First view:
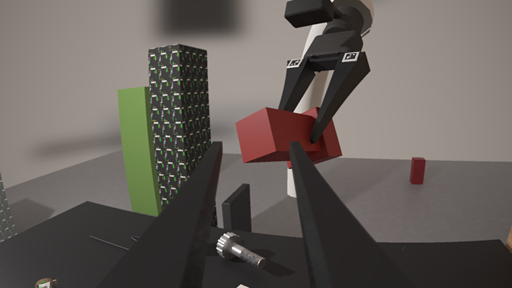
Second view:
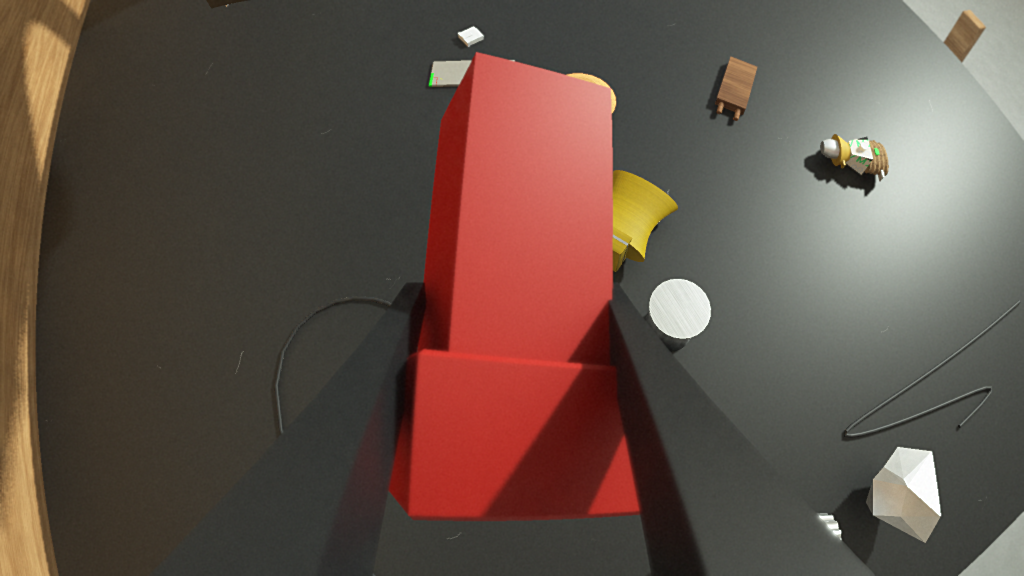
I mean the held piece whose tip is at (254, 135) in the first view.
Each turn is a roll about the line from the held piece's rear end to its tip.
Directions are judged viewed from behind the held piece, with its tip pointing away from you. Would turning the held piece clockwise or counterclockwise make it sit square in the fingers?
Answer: counterclockwise
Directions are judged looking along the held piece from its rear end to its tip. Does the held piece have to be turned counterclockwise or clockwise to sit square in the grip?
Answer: counterclockwise
